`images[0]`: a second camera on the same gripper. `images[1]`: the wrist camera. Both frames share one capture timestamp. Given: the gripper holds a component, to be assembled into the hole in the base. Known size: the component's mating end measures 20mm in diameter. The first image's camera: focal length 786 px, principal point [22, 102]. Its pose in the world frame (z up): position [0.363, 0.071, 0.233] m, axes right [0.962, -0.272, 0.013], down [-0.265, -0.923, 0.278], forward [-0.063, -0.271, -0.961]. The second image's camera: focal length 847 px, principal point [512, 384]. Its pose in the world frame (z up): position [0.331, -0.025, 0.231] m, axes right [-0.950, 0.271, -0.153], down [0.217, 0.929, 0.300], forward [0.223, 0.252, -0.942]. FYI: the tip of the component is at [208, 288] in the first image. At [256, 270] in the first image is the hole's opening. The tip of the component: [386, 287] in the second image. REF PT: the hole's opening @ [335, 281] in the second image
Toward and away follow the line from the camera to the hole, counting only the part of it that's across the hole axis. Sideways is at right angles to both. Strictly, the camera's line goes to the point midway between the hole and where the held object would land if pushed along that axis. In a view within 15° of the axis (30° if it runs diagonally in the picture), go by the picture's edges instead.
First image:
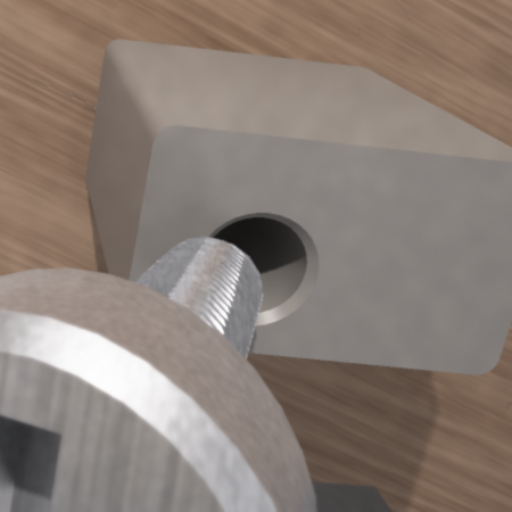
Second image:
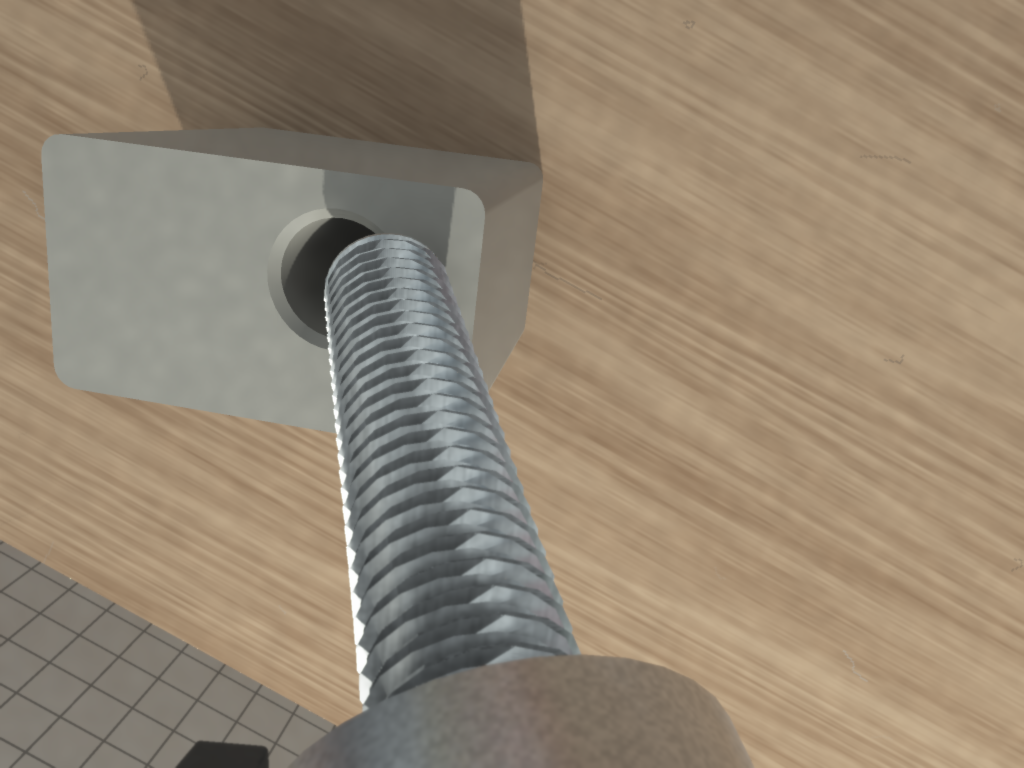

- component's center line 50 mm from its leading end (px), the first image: [159, 366]
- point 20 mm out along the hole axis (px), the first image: [291, 327]
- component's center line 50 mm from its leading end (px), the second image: [431, 491]
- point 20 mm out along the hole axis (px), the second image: [288, 307]
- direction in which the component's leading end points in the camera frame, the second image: [-0.22, -0.55, 0.80]
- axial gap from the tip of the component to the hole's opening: 5.9 mm
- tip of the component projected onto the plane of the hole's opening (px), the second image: [396, 280]
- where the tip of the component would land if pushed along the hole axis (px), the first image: [201, 273]
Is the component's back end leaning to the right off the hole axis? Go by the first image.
no
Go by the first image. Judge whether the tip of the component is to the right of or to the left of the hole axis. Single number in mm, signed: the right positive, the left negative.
-9.5
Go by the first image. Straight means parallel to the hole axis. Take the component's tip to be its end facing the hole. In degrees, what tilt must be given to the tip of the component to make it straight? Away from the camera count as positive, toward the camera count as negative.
-26°
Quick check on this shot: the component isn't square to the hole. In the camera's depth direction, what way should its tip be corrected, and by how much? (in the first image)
Toward the camera, 26°
